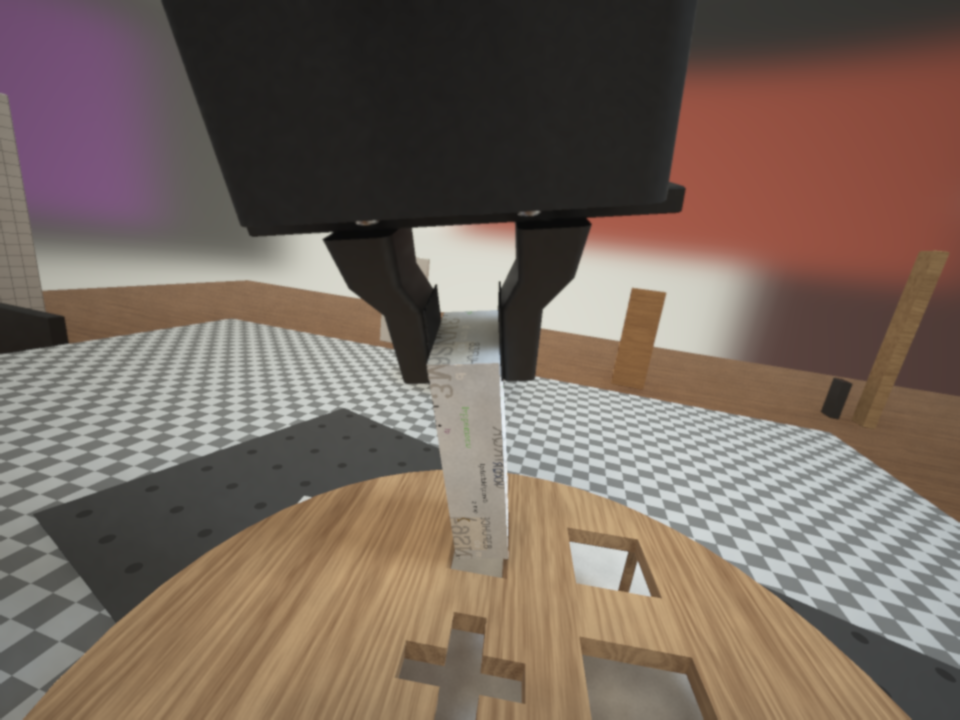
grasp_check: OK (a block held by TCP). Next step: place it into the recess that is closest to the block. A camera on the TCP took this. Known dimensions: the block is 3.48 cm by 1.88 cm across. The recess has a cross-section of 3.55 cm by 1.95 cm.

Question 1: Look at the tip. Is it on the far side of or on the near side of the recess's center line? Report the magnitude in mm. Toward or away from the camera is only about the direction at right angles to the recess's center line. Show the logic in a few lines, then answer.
Tip at (484, 517), recess at (481, 536)
Gap along the axis ≈ 8.8 mm
Pushed straight in, it lands at (481, 536)
Its miss has a component of 0.5 px to the far side
Scale that way ≈ 1.71 px/mm
Offset = 0.5 / 1.71 = 0.3 mm
Answer: far side, 0.3 mm

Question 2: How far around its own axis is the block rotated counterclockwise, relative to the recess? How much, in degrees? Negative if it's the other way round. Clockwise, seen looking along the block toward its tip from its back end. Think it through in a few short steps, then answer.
Across its tip, its midline runs from (460, 517) to (507, 517)
Matched to the recess, that would run from (460, 516) to (507, 519)
So it's rolled about 3° counterclockwise
Answer: 3

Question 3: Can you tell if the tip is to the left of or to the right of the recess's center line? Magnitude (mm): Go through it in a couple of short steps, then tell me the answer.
Tip at (484, 517), recess at (481, 536)
Gap along the axis ≈ 8.8 mm
Pushed straight in, it lands at (481, 536)
Its miss has a component of 0.0 px right
Scale that way ≈ 2.48 px/mm
Offset = 0.0 / 2.48 = 0.0 mm
Answer: 0.0 mm

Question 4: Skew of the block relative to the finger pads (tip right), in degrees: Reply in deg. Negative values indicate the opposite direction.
0

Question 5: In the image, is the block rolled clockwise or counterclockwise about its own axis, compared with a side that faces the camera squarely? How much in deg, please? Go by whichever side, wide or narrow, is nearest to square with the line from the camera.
clockwise, 7°

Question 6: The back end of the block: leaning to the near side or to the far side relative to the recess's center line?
near side

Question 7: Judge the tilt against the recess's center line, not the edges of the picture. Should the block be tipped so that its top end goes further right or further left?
right
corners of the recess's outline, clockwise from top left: (463, 506), (507, 513), (503, 575), (450, 565)
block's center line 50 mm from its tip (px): (475, 418)
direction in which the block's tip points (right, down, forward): [0.06, 0.87, 0.50]
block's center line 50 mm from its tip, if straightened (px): (500, 401)
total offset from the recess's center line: 0.3 mm
